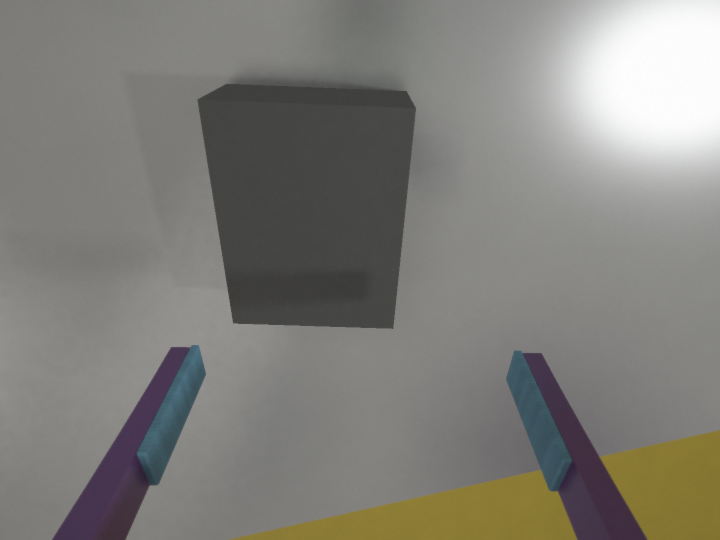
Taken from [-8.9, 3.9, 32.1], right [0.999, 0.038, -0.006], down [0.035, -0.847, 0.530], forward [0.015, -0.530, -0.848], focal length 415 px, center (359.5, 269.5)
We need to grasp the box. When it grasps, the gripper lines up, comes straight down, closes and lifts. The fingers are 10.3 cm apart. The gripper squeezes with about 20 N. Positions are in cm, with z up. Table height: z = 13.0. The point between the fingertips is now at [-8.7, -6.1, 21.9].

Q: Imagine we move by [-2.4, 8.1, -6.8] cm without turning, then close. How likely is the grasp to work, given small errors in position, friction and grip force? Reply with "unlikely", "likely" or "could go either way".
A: unlikely
